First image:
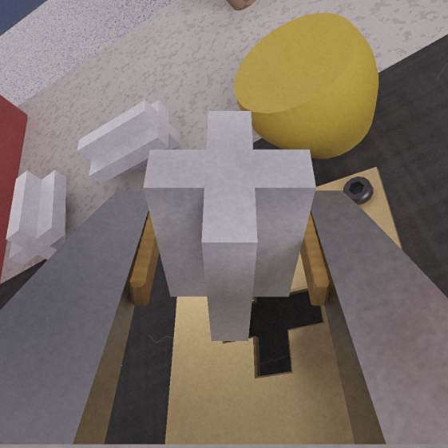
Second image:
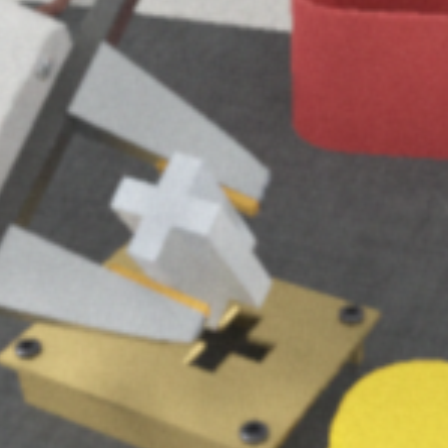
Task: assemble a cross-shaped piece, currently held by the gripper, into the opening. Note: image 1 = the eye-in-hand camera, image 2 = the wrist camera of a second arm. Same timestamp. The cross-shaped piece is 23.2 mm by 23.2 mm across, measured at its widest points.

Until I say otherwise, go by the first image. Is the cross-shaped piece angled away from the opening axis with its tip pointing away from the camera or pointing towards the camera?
away
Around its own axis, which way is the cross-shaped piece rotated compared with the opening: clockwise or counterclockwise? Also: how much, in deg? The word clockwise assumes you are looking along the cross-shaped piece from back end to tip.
0°
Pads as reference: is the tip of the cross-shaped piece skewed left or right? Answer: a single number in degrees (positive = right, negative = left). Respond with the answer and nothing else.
0
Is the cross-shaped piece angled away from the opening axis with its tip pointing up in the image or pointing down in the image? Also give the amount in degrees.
down, 20°
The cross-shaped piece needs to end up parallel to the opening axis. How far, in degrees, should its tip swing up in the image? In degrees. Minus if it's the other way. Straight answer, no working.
20
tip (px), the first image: x=229, y=280
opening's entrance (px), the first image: x=269, y=314
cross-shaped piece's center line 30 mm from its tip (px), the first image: x=229, y=192
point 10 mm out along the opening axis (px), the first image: x=247, y=299
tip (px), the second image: x=223, y=281
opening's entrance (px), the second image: x=225, y=338
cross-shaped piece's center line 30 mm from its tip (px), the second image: x=175, y=219
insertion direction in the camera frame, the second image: [0.03, 0.70, 0.71]
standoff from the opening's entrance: 17.8 mm
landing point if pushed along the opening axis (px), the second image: x=228, y=341
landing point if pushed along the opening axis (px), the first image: x=270, y=308
